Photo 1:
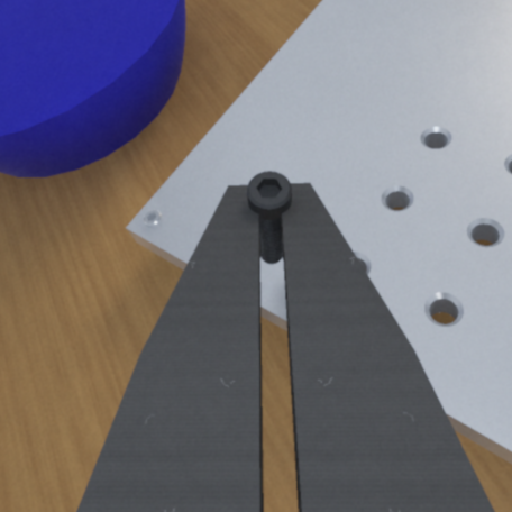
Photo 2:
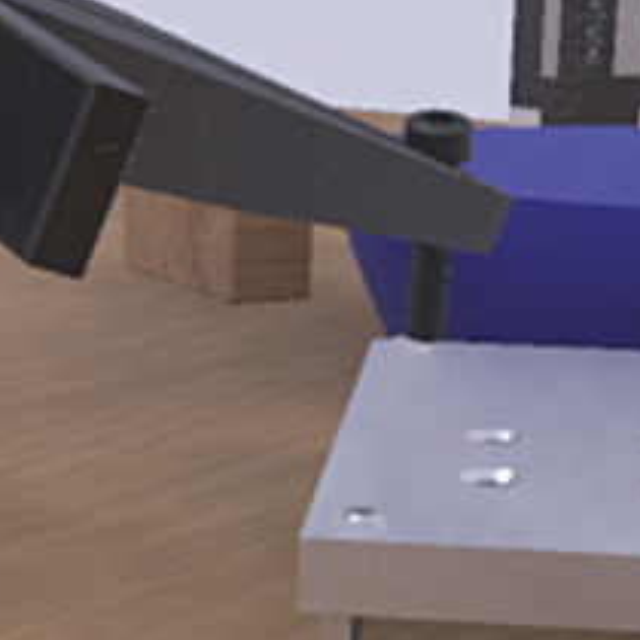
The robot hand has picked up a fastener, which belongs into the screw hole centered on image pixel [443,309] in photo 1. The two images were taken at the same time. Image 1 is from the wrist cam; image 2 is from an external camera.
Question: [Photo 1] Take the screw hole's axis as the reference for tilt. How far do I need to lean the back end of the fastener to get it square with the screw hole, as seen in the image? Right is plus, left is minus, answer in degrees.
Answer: -10.7°
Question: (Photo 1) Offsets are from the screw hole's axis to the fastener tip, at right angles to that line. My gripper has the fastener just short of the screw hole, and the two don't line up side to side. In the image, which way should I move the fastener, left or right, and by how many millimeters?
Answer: Right, 31 mm
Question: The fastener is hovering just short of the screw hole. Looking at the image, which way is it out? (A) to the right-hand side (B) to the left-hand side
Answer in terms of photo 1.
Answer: B
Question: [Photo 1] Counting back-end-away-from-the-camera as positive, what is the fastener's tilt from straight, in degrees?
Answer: -6.6 degrees
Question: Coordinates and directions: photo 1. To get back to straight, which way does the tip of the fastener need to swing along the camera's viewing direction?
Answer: Toward the camera
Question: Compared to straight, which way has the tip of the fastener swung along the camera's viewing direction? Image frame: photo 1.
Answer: Away from the camera
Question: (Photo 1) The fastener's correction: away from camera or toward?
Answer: Toward the camera.
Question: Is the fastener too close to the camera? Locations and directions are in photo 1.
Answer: No.
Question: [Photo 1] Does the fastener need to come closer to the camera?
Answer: Yes.
